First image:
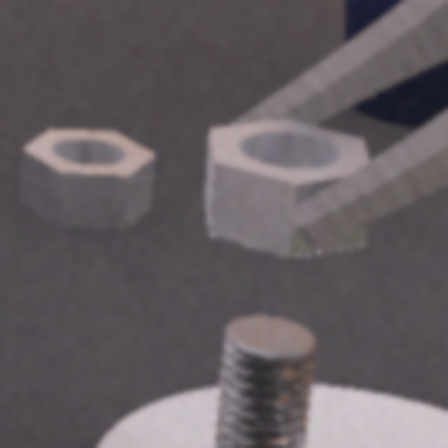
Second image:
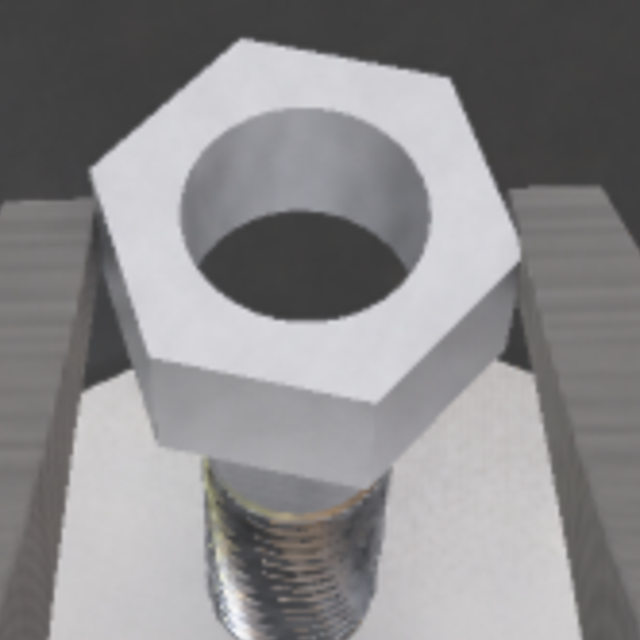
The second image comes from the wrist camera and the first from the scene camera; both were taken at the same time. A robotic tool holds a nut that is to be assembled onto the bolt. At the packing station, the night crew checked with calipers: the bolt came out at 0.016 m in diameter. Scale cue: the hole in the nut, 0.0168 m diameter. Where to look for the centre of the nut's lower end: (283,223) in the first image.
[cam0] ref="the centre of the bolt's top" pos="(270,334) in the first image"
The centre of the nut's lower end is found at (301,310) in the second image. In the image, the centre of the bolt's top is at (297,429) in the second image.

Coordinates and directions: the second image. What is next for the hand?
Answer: It's lined up and straight, so guide it straight on.
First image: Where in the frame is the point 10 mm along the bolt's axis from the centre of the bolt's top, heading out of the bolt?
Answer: (276,282)
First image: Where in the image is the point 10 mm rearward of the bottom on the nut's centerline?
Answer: (287,169)
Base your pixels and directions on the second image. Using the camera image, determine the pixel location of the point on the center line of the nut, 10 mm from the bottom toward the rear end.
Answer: (304,239)
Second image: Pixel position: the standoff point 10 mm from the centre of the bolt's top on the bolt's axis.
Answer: (300,374)
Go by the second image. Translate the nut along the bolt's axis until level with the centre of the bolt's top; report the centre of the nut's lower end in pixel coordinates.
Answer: (296,432)
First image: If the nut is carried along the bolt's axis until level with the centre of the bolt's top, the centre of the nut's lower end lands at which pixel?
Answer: (272,334)
